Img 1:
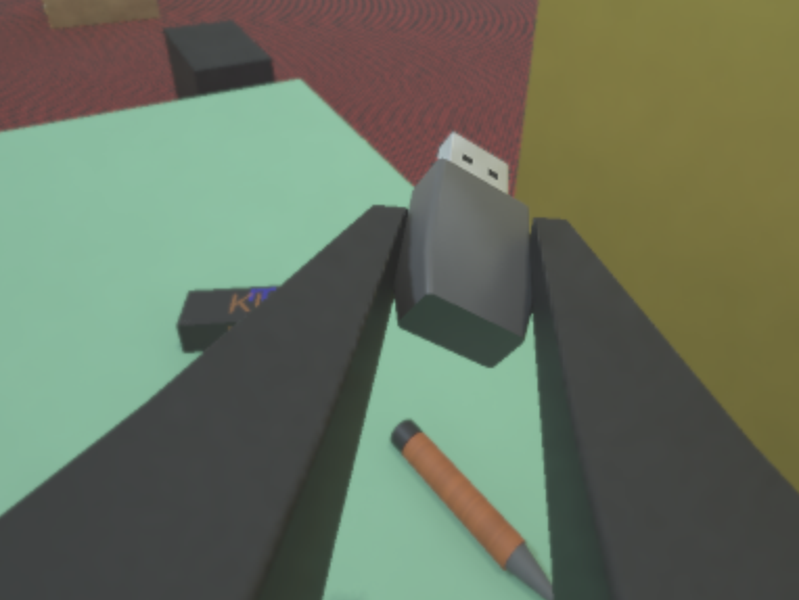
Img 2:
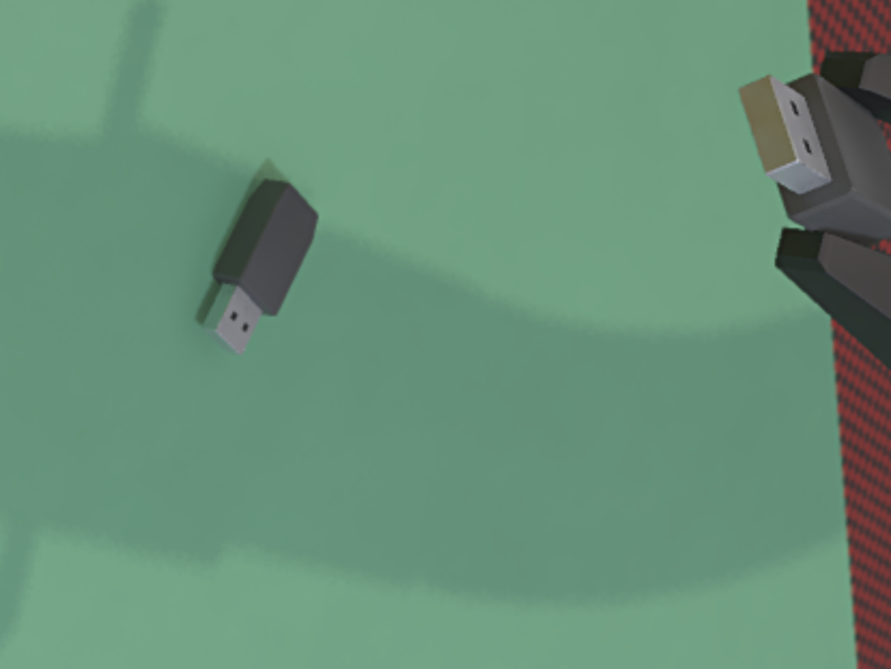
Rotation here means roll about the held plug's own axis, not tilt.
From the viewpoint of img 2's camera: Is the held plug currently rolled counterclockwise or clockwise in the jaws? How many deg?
counterclockwise, 31°
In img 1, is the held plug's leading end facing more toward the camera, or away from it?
away
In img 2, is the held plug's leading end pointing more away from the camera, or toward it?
toward
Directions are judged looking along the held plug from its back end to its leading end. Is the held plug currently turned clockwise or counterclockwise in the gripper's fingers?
clockwise
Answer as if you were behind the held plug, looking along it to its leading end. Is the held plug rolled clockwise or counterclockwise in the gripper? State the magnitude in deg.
clockwise, 31°
